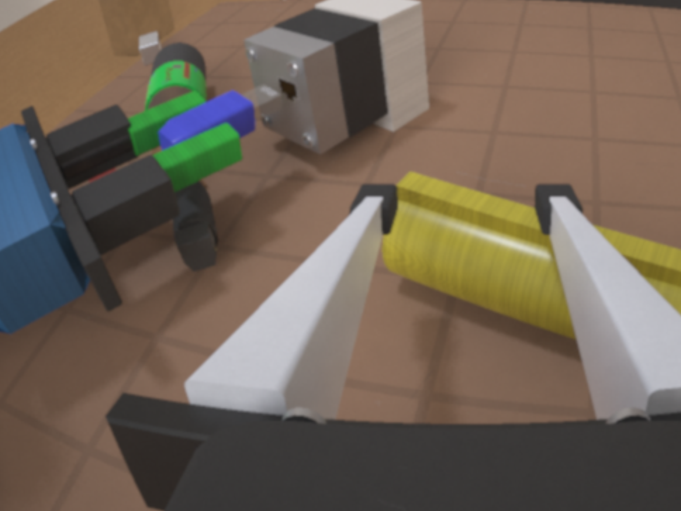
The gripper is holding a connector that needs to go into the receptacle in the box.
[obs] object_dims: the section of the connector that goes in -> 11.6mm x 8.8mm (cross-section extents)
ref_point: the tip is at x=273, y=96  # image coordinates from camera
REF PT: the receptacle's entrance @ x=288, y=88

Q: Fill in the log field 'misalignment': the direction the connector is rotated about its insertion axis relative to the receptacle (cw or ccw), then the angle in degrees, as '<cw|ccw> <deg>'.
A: cw 10
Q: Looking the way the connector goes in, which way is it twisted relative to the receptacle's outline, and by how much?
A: Clockwise, 10°
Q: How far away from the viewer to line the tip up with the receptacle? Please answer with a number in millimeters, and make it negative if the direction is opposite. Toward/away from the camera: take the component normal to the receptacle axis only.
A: -0.1
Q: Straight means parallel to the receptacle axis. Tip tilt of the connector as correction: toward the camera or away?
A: As correction, the tip should be tilted 4° toward the camera.
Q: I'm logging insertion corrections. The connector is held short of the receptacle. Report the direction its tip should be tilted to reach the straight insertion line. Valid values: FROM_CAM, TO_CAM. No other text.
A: TO_CAM
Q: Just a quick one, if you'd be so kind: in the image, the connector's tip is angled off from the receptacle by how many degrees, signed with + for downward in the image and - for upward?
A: +2°
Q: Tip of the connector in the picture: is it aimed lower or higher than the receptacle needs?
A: lower
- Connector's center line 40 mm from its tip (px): x=192, y=136
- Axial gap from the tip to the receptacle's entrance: 8.0 mm
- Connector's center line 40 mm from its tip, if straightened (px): x=191, y=140
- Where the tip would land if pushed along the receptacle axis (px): x=288, y=88
